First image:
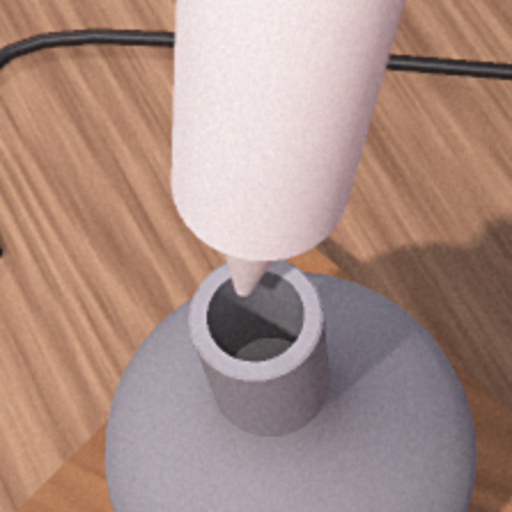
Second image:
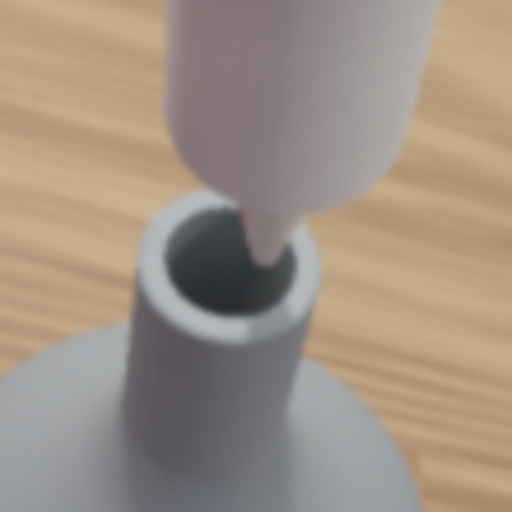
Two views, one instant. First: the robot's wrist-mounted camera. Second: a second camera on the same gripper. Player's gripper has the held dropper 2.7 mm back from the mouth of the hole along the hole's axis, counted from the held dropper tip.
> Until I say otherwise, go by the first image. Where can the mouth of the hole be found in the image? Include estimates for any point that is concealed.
(255, 315)

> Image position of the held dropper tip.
(243, 288)

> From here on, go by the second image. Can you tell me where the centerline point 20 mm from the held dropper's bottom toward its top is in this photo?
(280, 147)

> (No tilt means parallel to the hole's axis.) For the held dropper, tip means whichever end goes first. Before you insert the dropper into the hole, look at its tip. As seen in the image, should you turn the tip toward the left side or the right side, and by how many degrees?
The left side, 2 degrees

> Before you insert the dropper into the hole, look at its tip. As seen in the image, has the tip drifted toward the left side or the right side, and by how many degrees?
The right side, 2 degrees

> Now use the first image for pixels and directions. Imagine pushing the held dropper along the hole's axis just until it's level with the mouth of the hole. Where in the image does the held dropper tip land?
(245, 296)

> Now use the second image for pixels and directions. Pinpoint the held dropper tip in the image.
(265, 254)

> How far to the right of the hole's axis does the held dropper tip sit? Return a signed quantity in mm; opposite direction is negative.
+2.9

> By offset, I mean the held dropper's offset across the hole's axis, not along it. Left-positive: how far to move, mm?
2.9 mm

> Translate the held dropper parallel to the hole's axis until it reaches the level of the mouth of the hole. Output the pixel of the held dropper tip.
(261, 271)

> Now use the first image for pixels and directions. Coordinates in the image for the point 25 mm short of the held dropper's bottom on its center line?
(259, 189)

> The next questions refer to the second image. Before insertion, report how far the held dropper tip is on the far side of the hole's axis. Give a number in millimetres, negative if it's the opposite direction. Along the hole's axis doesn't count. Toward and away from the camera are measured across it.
-0.4

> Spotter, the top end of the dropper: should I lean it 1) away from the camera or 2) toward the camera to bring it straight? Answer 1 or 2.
1

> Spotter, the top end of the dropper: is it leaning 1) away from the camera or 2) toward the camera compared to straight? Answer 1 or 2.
2

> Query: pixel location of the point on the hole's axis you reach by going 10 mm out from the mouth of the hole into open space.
(242, 197)

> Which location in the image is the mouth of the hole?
(230, 261)
